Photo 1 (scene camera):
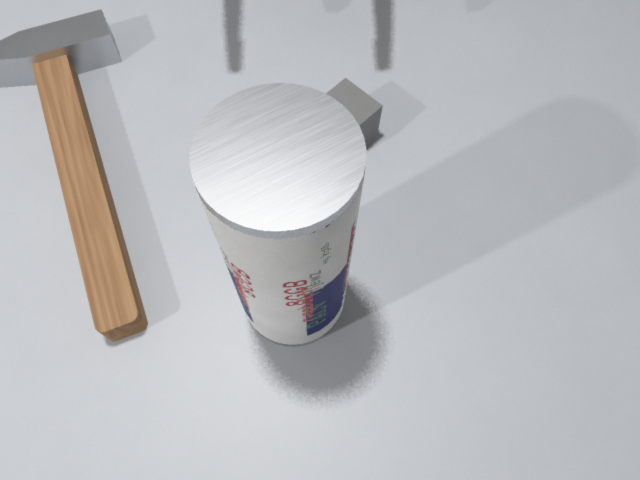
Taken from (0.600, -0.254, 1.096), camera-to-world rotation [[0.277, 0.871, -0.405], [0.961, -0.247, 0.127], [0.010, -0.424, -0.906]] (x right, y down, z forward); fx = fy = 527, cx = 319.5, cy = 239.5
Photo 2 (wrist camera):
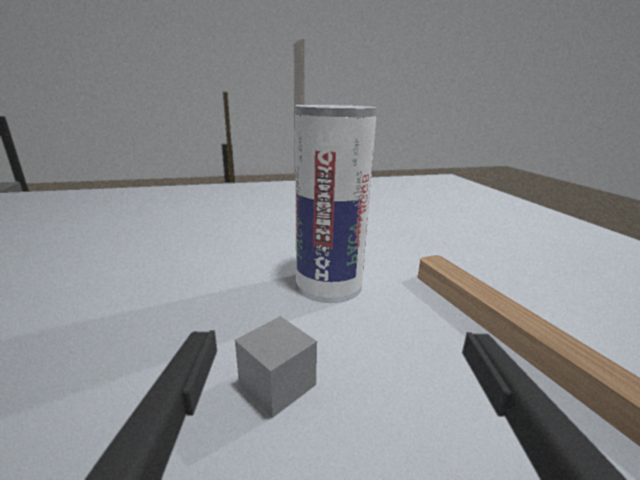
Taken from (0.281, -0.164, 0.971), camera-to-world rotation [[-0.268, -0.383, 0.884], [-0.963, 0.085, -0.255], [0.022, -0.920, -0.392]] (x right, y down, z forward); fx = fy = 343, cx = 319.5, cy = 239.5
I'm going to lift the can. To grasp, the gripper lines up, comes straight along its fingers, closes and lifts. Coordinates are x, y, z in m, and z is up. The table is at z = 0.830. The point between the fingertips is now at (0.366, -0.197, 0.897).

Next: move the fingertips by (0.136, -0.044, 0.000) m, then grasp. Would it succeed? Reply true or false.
true

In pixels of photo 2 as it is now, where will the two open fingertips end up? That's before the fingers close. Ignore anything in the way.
(281, 207) and (395, 209)

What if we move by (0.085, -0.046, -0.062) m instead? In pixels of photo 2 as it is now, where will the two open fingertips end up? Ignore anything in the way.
(299, 322) and (423, 323)

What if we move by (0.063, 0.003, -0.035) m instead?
(217, 317) and (371, 319)

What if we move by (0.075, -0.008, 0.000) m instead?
(231, 245) and (385, 247)
